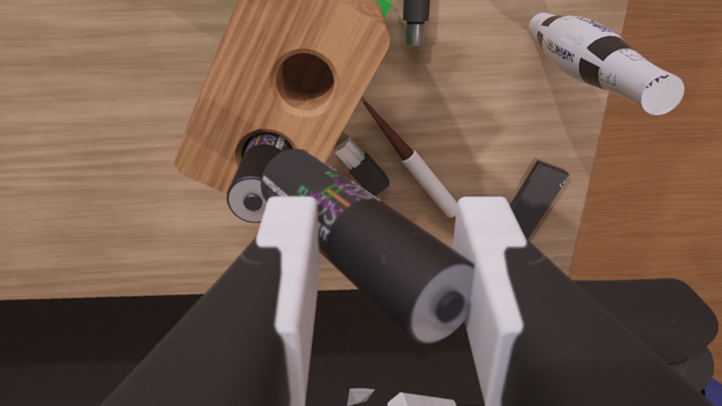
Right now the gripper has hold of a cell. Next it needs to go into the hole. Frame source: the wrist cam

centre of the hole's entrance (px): (304, 84)
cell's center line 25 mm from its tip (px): (353, 229)
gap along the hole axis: 47.5 mm
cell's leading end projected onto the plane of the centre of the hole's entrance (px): (307, 107)

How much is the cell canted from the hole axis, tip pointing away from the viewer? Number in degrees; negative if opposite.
11.2

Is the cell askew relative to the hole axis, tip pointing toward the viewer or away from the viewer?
away

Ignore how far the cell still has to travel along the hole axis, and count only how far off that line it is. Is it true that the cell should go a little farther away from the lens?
No

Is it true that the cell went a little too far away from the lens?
Yes

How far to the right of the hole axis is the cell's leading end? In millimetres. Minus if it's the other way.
2.3

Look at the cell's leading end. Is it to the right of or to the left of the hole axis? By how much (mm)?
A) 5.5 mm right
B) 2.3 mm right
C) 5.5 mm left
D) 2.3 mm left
B
